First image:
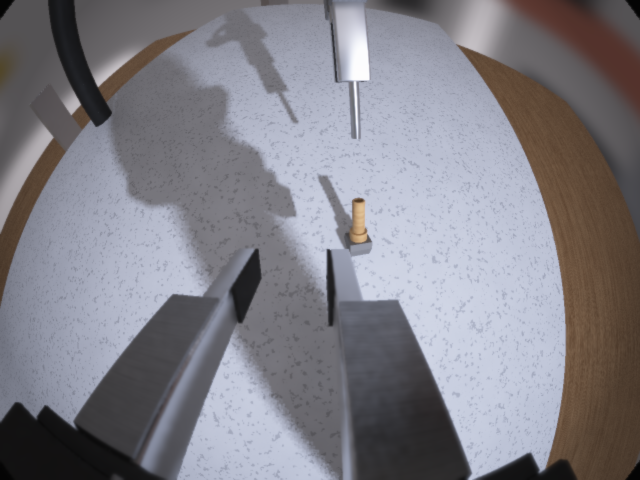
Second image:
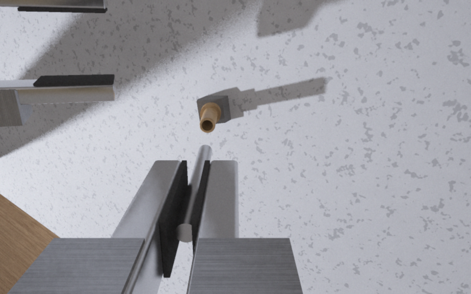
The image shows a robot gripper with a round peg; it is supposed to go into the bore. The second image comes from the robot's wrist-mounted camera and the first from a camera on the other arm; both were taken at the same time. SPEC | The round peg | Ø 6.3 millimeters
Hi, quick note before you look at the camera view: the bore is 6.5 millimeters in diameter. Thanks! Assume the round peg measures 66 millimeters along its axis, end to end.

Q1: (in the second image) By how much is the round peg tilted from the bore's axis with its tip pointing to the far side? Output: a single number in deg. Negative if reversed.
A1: 0.0

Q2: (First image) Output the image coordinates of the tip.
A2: (356, 138)

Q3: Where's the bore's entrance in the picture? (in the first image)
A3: (358, 200)

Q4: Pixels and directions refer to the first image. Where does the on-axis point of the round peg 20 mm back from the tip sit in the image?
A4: (354, 107)

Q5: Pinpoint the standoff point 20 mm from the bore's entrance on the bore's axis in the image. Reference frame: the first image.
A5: (358, 173)

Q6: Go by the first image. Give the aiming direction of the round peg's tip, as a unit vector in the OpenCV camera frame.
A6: [0.08, 0.81, 0.58]

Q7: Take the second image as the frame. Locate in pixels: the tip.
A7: (205, 151)

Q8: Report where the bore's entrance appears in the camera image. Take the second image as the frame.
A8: (207, 125)

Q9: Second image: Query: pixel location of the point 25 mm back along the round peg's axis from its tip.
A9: (200, 173)

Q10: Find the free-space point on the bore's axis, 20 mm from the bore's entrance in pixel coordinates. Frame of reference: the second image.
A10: (204, 136)

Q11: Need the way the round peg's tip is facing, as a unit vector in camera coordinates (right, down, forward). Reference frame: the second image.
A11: [0.00, -0.34, 0.94]

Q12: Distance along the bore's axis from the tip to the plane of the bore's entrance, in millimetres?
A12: 43.1 mm

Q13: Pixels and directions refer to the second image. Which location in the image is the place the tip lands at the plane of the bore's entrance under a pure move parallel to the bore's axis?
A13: (211, 124)

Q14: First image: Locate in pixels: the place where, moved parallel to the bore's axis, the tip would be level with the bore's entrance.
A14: (357, 198)

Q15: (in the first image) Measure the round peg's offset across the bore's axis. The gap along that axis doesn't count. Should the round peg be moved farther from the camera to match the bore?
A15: No

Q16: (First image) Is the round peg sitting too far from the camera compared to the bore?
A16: Yes
